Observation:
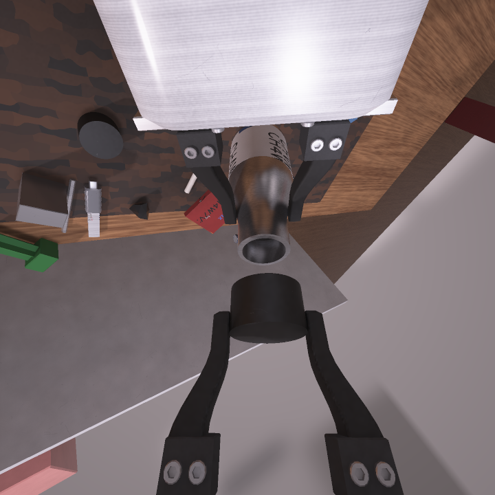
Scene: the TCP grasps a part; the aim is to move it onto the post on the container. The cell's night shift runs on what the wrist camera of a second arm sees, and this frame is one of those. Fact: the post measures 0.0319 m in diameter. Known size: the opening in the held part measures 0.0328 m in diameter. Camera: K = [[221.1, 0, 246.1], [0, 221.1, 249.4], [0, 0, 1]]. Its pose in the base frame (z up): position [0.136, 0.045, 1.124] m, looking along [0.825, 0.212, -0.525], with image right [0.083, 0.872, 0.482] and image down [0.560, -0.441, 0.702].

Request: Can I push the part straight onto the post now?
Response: Yes. It's lined up and straight, so push it straight on.

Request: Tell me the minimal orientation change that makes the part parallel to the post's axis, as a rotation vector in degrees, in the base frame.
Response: [0, 0, 0]

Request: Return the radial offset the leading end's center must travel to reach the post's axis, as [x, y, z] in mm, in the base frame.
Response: [-0.3, 0.1, 0.0]

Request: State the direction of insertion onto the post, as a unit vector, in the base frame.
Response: [0.03, 0.48, -0.87]

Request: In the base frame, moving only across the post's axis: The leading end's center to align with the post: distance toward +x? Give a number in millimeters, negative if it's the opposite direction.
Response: -0.3

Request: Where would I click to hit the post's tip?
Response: (263, 251)

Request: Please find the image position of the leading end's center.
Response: (265, 289)

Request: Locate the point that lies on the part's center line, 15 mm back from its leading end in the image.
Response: (267, 317)

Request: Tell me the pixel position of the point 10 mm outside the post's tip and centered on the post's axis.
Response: (264, 266)

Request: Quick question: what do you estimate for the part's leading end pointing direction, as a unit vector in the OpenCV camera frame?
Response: [0.00, -0.81, 0.59]

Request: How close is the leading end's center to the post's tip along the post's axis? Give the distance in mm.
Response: 24.9 mm

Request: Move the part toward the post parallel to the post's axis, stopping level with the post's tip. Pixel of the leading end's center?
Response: (263, 252)

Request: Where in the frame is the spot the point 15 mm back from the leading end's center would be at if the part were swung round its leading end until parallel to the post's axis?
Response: (267, 317)
